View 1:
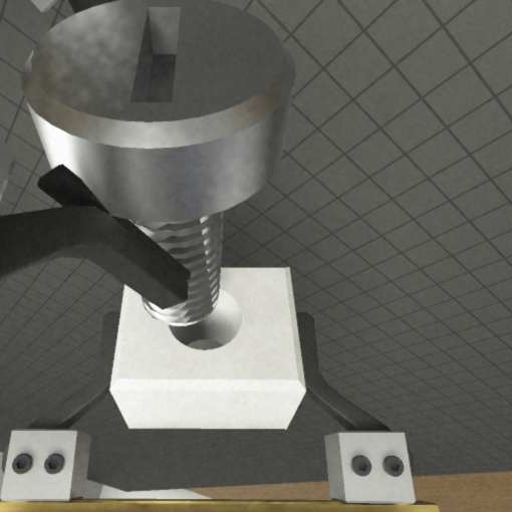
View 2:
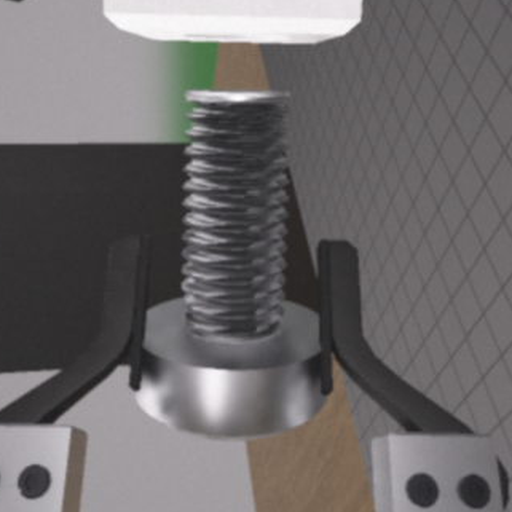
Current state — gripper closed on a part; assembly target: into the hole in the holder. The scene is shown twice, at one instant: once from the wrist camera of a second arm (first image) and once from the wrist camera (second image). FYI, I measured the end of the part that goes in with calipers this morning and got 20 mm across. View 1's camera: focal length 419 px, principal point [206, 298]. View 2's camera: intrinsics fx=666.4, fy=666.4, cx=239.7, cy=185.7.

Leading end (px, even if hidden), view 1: [180, 294]
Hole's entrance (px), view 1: [204, 316]
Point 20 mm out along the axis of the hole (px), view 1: [204, 271]
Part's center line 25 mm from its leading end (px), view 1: [174, 224]
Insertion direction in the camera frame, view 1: [0.00, 0.56, 0.83]
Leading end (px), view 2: [238, 91]
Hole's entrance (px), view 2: [236, 36]
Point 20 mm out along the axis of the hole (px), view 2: [234, 143]
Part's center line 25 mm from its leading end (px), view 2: [235, 225]
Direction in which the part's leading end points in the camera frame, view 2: [0.03, -0.98, -0.18]
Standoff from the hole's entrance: 0.0098 m
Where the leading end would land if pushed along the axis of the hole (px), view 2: [239, 35]
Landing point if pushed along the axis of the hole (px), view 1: [182, 314]
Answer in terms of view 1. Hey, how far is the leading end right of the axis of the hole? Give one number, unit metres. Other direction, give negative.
-0.0059
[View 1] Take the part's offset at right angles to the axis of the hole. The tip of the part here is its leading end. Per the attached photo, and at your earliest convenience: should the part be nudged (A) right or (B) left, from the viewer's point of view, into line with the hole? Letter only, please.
A
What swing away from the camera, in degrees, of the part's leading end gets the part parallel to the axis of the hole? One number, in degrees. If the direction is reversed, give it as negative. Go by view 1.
0.0
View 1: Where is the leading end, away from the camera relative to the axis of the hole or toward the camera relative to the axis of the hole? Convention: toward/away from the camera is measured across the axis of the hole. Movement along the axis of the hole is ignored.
Away
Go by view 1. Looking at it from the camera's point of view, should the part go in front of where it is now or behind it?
front
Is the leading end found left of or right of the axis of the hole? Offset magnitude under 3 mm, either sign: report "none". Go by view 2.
none
